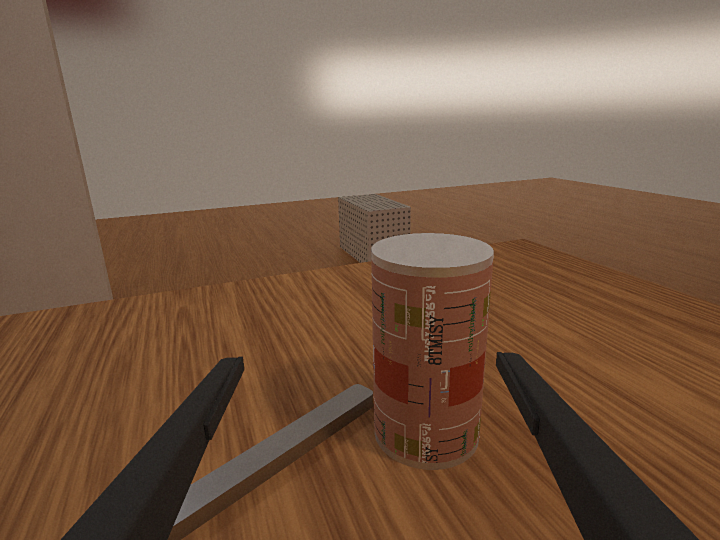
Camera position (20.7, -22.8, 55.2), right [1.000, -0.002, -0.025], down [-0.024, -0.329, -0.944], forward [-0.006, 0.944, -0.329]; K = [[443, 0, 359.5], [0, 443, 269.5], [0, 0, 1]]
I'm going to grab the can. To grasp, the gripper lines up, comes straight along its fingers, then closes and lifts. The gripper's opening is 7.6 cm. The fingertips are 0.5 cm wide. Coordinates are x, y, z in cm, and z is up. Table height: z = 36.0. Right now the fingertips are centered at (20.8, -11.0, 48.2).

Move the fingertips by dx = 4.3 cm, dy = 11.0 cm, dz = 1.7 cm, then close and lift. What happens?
The fingers miss it, and close on air.
